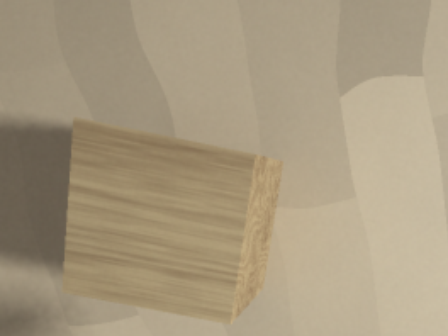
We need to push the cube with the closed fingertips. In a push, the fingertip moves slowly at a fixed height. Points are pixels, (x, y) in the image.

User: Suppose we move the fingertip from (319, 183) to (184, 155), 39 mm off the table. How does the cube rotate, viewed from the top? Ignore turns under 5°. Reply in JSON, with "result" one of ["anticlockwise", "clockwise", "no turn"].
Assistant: {"result": "anticlockwise"}
